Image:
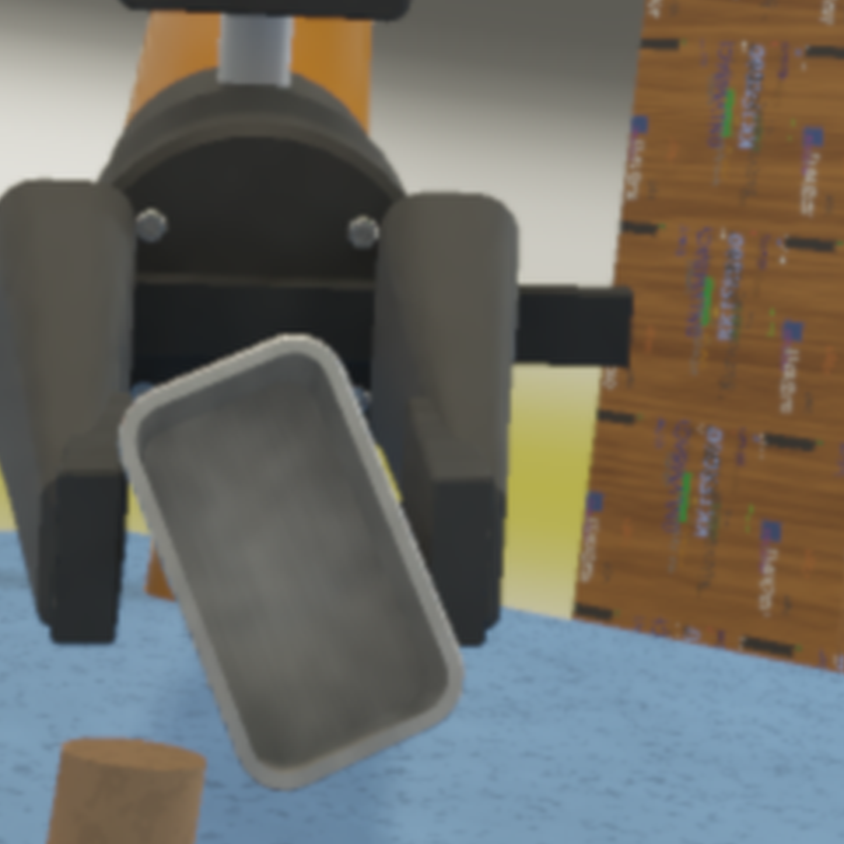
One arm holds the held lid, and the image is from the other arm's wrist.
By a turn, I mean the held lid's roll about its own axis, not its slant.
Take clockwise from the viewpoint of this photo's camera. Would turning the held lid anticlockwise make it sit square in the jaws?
no

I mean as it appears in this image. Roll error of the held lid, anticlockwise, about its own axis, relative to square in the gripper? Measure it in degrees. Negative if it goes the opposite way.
+24

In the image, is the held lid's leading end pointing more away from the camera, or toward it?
toward

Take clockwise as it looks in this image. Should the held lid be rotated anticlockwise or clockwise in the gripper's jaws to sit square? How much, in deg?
24 degrees clockwise
